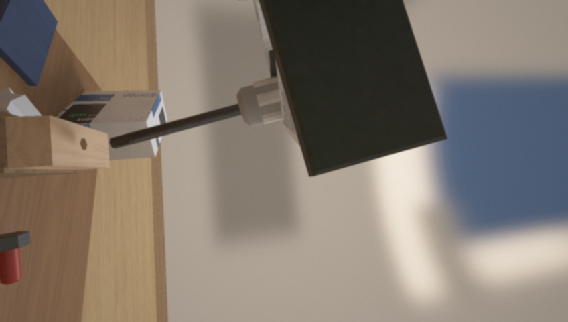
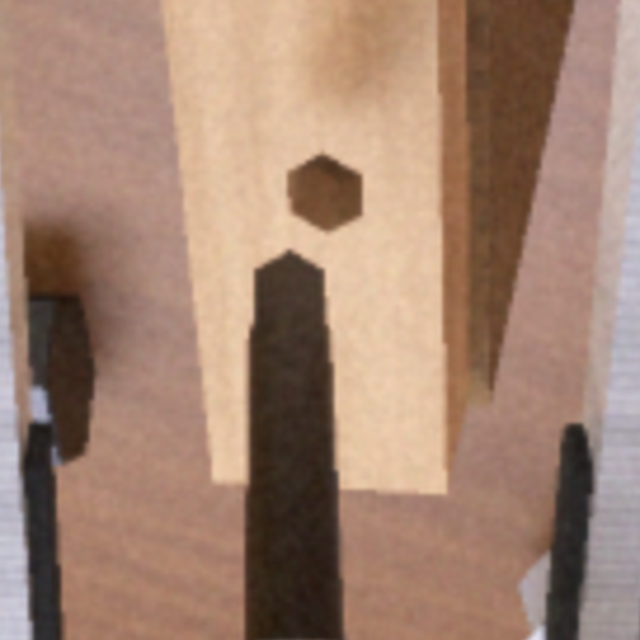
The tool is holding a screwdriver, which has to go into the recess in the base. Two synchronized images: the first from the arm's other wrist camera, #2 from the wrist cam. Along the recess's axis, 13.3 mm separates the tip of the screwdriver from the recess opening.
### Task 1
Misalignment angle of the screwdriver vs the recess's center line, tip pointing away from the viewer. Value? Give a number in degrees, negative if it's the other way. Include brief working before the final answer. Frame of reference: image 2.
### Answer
If it were straight, the screwdriver would be seen about 35° from end-on
It's seen about 22° from end-on
Its rear end leans 35 - 22 = 13° toward the viewer, so its tip points away from the viewer
Answer: 13
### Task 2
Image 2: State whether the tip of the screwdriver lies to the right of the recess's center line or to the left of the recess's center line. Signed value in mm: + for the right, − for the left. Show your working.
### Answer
Tip at [289, 287], recess at [325, 193]
Gap along the axis ≈ 13.3 mm
Pushed straight in, it lands at [317, 192]
Its miss has a component of 7.3 px to the left
Scale that way ≈ 12.39 px/mm
Offset = 7.3 / 12.39 = 0.6 mm
Answer: -0.6
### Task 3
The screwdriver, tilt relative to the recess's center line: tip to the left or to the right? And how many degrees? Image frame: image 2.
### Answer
7° left
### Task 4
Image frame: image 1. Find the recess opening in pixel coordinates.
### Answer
[83, 143]
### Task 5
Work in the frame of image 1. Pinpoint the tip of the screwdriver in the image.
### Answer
[112, 143]
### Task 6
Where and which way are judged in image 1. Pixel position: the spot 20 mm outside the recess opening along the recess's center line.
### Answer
[126, 141]
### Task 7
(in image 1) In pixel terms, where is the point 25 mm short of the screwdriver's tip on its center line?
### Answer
[158, 131]
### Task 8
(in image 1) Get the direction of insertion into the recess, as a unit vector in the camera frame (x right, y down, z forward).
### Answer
[-0.97, 0.07, -0.22]
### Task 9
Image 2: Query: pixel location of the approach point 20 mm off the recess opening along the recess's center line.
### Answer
[281, 339]
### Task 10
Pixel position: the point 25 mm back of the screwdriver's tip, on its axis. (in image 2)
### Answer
[291, 428]
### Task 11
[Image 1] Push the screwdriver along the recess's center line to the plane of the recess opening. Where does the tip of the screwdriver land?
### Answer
[83, 145]
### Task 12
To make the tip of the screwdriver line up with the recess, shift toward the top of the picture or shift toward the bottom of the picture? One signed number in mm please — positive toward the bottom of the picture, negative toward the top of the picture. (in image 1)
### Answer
-0.6
